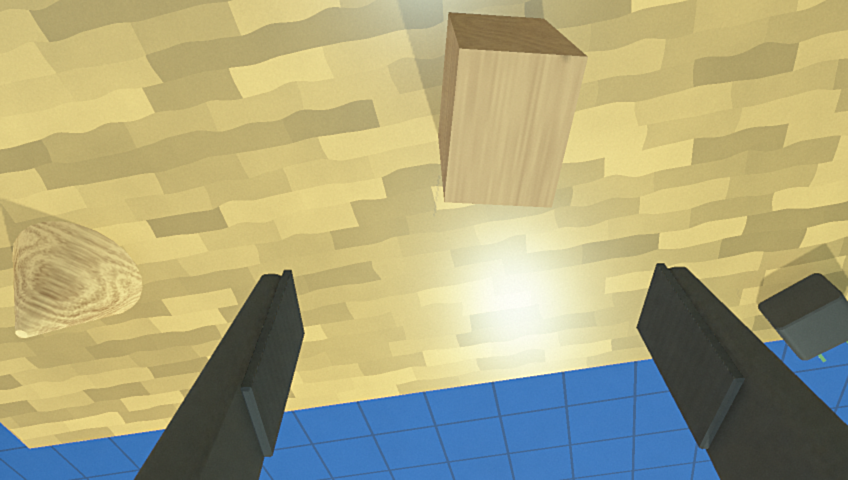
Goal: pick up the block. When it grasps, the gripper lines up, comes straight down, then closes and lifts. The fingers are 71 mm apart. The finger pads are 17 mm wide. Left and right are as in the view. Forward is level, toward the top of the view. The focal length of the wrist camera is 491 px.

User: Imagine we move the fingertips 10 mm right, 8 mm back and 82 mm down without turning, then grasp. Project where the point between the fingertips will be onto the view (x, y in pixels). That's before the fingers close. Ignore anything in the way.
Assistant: (478, 163)

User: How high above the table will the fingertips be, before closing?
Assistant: 10 mm

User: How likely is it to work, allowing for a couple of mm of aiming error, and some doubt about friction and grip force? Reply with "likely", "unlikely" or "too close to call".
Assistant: too close to call
